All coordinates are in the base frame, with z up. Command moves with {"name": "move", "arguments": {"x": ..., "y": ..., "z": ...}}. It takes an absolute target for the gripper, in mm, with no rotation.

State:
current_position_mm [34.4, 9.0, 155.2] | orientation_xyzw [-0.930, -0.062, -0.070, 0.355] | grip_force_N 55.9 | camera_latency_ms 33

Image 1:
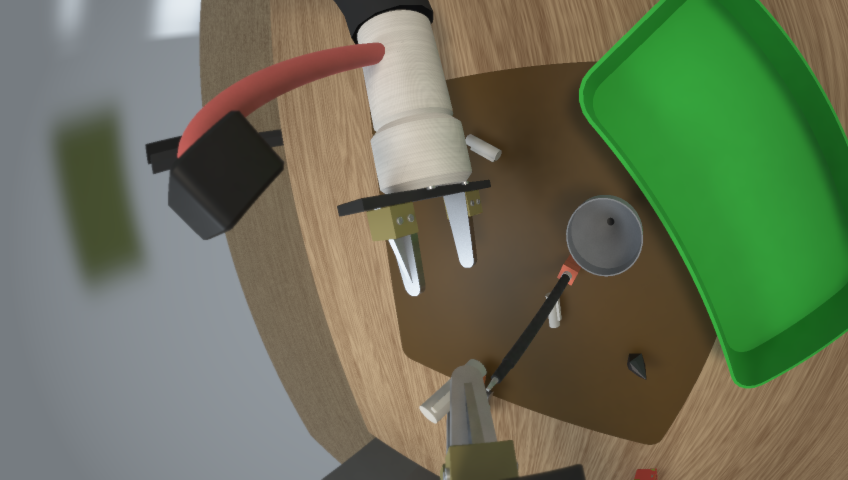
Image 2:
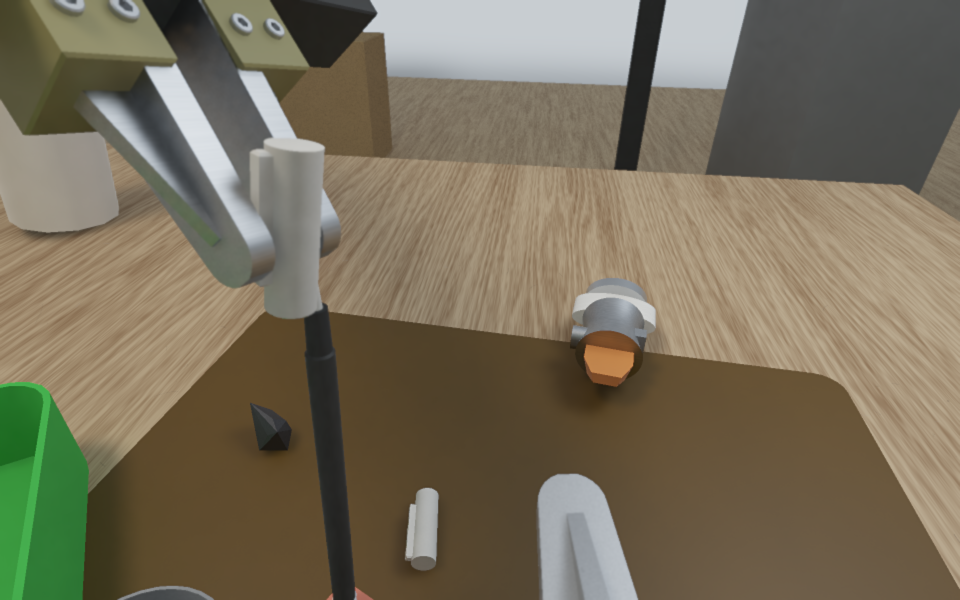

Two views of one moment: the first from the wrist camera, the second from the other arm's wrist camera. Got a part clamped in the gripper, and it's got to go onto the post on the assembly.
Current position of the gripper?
[34.4, 9.0, 155.2]
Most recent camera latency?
33 ms
